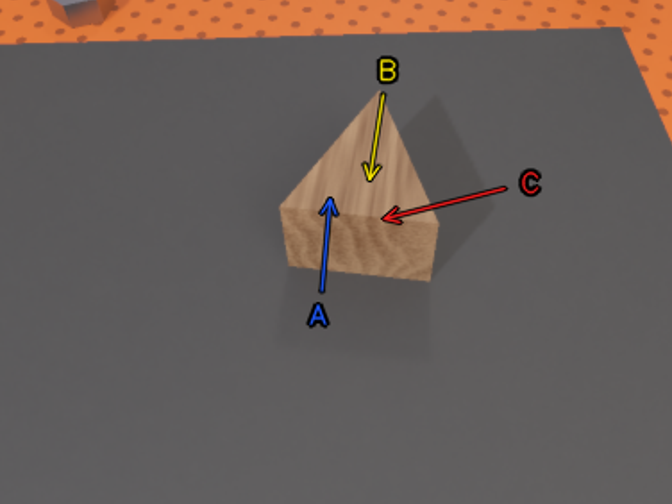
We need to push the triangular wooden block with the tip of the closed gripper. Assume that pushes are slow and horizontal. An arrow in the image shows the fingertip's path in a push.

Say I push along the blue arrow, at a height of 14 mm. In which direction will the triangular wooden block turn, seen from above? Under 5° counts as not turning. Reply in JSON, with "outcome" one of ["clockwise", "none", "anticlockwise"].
{"outcome": "clockwise"}
